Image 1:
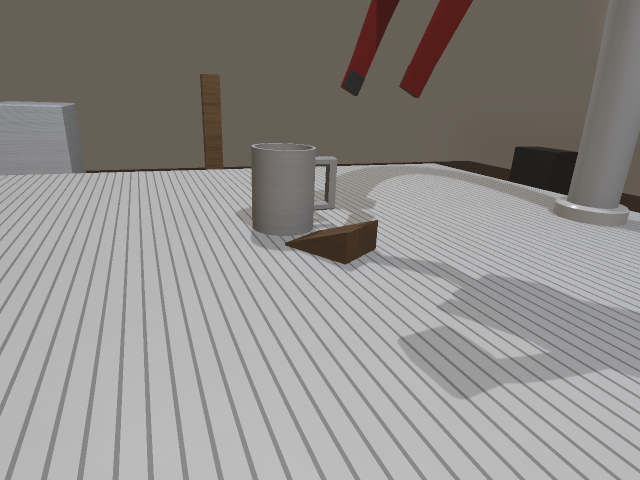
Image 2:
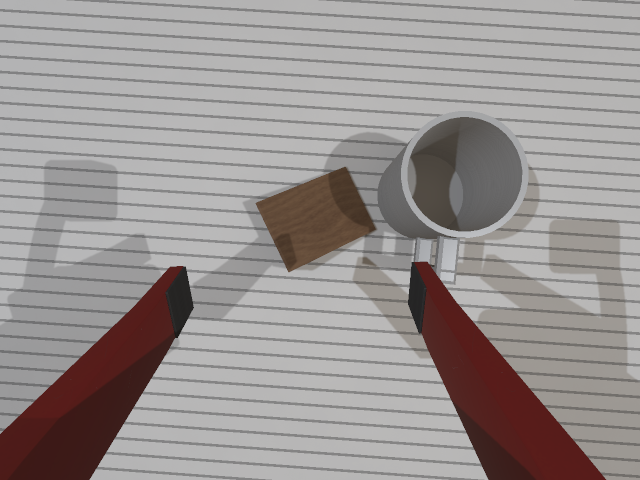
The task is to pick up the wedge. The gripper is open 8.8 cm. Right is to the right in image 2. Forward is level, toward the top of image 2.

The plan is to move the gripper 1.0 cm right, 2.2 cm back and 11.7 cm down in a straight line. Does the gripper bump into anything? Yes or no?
No
